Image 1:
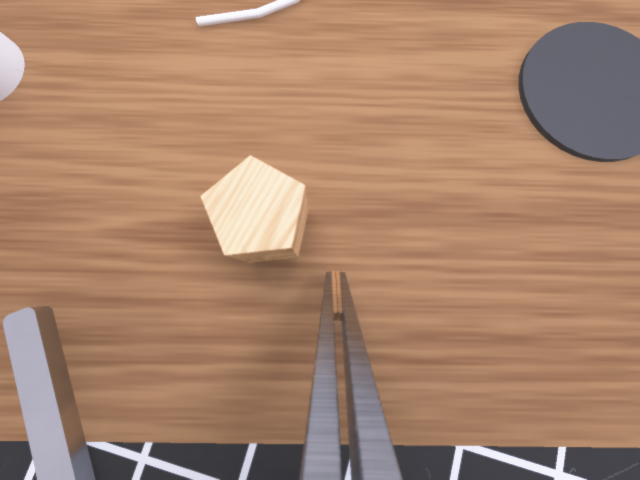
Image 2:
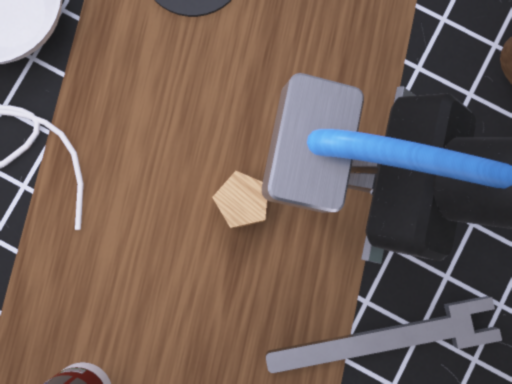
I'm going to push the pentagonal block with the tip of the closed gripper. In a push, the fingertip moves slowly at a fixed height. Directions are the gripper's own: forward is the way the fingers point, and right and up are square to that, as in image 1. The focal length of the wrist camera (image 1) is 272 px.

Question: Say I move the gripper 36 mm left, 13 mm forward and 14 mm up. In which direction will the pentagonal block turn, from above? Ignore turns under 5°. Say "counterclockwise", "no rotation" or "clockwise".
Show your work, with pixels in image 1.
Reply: The push goes from (335, 275) to (271, 239).
In image 1, it goes mostly left.
The center of mass is at (263, 218). Projected to the push's height, it's at (268, 224).
The push's line passes below the center of mass.
Pushing left, below the center of mass, turns it clockwise.
Answer: clockwise

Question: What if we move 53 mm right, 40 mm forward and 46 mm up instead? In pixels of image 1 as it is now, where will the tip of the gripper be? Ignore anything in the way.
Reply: (428, 171)

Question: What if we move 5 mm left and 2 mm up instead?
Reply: (326, 272)
